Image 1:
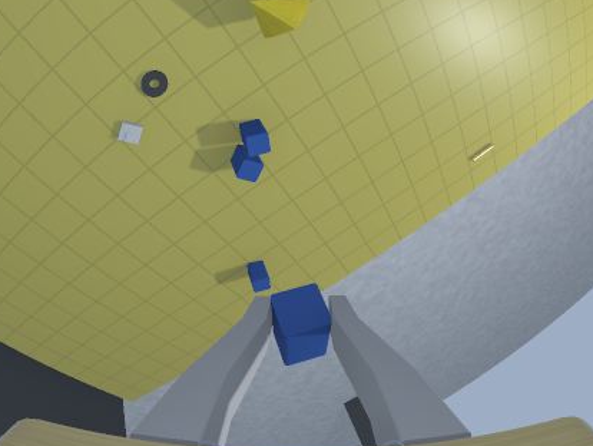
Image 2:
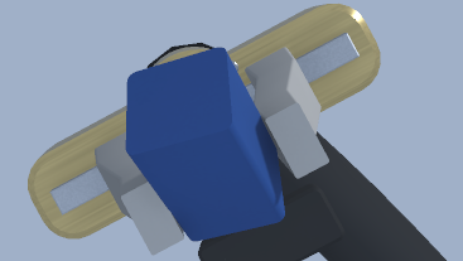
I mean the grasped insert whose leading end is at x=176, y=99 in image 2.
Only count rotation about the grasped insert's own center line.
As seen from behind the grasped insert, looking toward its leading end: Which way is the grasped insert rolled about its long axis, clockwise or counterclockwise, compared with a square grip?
Counterclockwise
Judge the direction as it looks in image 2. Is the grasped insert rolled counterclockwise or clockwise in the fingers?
Clockwise
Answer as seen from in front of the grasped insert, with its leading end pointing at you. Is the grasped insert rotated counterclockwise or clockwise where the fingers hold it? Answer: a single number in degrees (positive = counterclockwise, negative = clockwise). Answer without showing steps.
-18
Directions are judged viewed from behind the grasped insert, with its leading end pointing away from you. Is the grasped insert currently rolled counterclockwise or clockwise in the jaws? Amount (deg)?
18 deg counterclockwise
